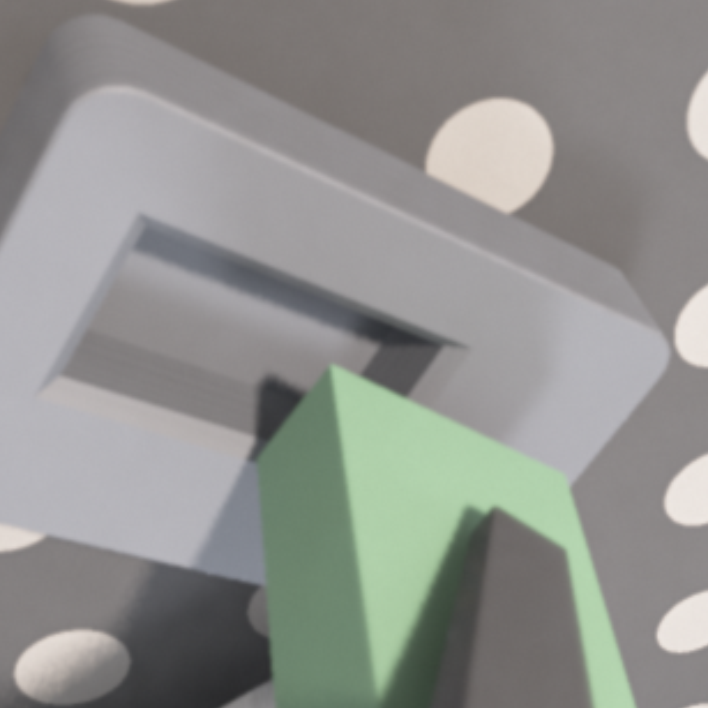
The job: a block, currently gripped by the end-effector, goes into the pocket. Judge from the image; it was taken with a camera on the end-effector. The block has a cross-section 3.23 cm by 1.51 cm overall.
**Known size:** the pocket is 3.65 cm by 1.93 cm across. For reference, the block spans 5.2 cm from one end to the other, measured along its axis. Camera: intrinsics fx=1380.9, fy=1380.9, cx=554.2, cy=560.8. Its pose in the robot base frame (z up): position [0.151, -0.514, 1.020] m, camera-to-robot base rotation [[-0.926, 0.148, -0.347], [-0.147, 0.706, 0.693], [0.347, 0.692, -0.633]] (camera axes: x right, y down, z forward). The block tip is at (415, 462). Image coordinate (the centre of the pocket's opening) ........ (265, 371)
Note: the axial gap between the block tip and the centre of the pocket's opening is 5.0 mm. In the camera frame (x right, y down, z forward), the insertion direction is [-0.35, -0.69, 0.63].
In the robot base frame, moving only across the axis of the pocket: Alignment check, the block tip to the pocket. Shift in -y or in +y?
-y

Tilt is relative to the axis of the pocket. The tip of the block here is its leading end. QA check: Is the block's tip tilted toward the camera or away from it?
The tip is tilted 3° away from the camera.

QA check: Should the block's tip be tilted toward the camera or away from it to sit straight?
The tip should be tilted 3° toward the camera.

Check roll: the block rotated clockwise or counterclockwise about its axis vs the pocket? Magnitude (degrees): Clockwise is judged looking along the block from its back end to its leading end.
1° clockwise

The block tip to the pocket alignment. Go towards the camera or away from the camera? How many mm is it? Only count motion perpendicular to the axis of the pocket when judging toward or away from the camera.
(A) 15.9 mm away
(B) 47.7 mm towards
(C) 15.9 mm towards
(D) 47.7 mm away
C

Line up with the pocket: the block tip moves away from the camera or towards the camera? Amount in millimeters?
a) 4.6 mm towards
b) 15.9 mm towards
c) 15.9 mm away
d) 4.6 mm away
b

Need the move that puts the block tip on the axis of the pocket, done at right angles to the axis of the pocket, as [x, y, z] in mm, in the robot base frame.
[16.0, -11.3, 0.0]

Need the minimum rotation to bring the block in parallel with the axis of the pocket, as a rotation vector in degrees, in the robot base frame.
[0, -9, 0]

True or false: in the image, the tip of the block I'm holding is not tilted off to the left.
True

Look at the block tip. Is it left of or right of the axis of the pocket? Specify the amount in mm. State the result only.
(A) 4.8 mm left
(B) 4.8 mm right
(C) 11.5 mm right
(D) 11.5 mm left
C
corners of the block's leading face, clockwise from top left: (332, 366), (555, 472), (486, 545), (265, 453)
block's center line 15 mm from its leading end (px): (433, 555)
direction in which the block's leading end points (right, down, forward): [-0.20, -0.71, 0.68]
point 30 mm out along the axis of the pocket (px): (335, 566)
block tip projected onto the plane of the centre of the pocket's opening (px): (403, 435)
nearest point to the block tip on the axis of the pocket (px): (275, 400)
